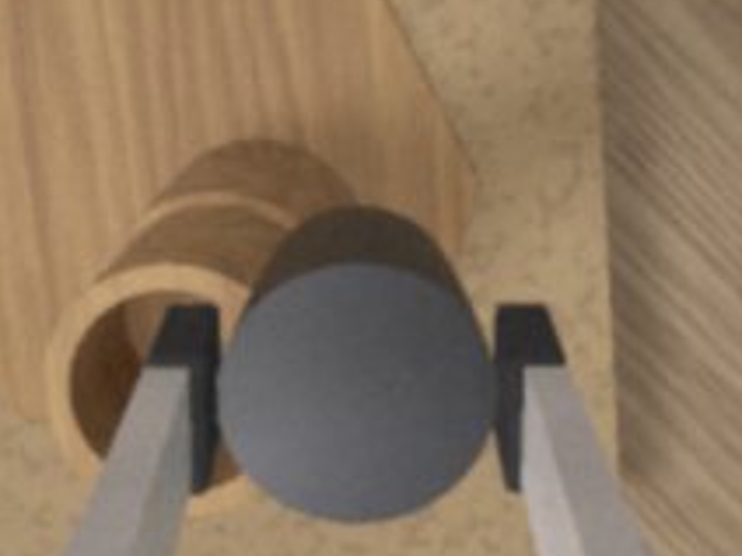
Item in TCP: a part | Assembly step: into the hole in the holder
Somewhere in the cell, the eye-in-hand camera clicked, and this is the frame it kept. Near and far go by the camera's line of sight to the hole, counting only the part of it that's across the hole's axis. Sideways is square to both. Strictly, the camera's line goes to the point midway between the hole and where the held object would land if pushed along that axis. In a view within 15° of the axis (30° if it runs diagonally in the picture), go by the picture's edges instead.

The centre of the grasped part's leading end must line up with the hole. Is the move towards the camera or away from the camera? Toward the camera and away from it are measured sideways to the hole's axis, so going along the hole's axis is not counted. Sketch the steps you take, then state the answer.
Leading end at [358, 300], hole at [174, 392]
Gap along the axis ≈ 1.6 mm
Pushed straight in, it lands at [359, 296]
Its miss has a component of 163.3 px towards the camera
Scale that way ≈ 6.49 px/mm
Offset = 163.3 / 6.49 = 25.2 mm
Answer: Away
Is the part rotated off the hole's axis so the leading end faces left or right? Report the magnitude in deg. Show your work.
Leading end at [358, 300]
30 mm back along its center line: [358, 394]
If it were straight, that would be at [332, 388]
The difference has a component of 25.9 px right
At about 8.44 px/mm, that's 25.9 / 8.44 = 3.1 mm
Its back end leans asin(3.1 / 30) = 6° that way, so its leading end points left
Answer: Left, 6°
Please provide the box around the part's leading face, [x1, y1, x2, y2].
[259, 206, 456, 390]
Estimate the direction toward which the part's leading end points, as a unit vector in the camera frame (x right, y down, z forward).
[-0.04, -0.21, 0.98]
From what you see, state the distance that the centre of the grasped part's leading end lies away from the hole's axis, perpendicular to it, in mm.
31.3 mm
